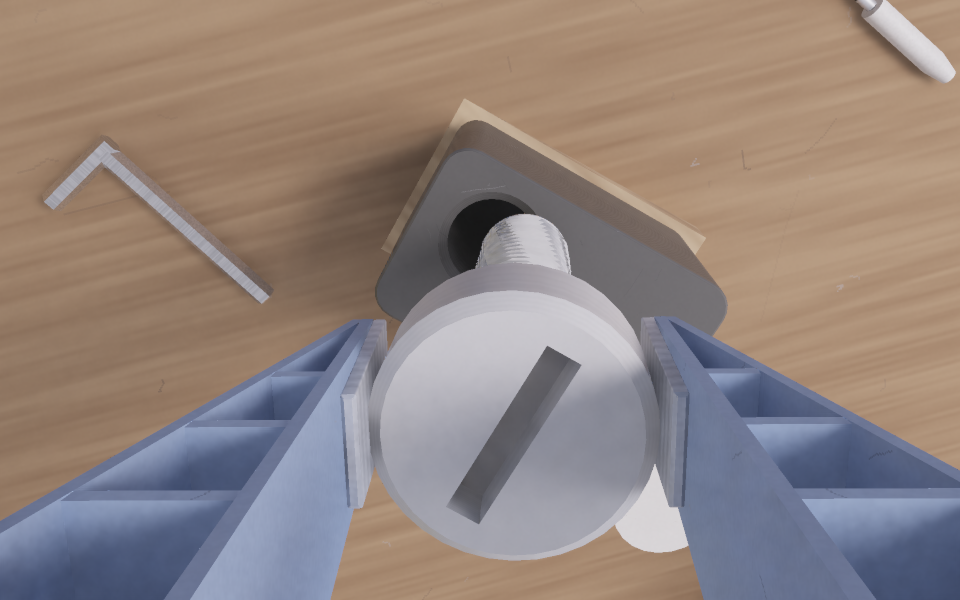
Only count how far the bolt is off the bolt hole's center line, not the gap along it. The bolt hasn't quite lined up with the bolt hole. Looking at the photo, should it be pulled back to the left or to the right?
It should be pulled back to the left.
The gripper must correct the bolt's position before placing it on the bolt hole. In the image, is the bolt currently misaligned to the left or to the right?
To the right
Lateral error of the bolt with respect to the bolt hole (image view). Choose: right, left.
Right
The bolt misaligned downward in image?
Yes
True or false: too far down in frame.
True
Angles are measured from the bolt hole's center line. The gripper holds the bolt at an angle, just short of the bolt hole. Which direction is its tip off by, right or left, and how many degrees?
Right, 2 degrees
